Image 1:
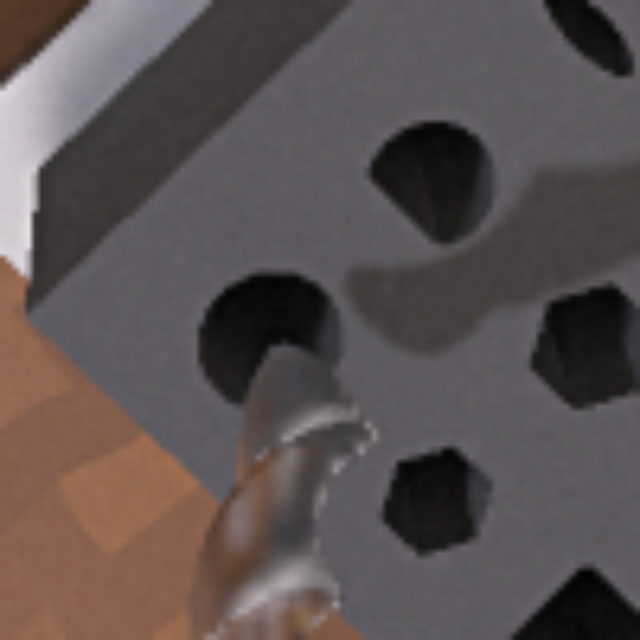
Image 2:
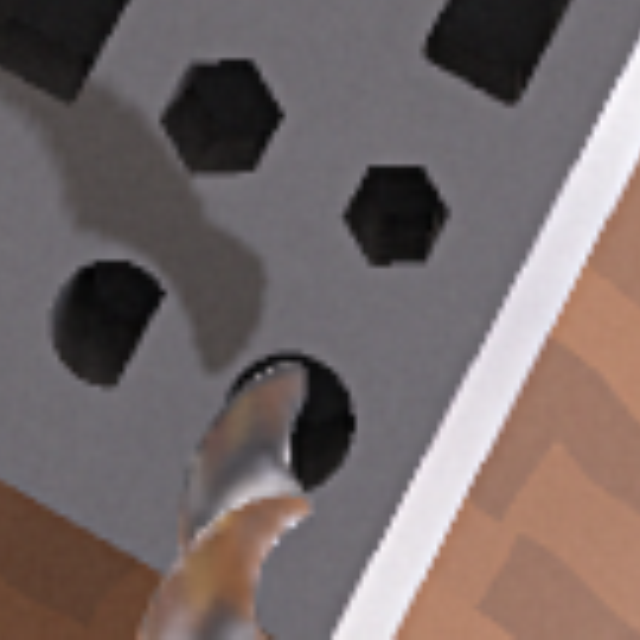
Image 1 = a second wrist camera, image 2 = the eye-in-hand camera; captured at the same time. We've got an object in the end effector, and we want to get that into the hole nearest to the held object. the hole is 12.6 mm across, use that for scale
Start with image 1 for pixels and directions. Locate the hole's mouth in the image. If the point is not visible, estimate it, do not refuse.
(271, 341)
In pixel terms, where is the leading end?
(315, 396)
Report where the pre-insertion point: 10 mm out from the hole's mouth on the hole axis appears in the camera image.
(275, 396)
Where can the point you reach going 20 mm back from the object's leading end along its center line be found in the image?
(288, 505)
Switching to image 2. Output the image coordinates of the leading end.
(268, 414)
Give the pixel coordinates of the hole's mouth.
(287, 423)
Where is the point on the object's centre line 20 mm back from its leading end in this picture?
(242, 514)
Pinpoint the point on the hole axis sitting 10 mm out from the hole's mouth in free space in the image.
(277, 450)
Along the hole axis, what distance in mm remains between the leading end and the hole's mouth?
10.3 mm
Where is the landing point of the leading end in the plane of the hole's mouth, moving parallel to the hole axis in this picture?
(278, 388)
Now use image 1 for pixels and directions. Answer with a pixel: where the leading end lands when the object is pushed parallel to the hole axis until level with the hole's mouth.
(308, 340)
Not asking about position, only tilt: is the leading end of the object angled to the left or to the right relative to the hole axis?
right
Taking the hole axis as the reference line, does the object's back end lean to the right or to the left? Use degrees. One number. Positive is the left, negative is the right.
+9
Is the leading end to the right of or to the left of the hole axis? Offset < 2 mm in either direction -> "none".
right
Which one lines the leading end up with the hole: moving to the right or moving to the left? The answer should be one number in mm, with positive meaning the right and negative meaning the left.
-3.2
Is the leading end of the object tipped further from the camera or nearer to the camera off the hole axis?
further
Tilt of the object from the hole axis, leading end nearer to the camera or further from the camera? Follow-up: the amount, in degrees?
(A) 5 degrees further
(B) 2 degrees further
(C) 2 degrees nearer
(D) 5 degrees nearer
A
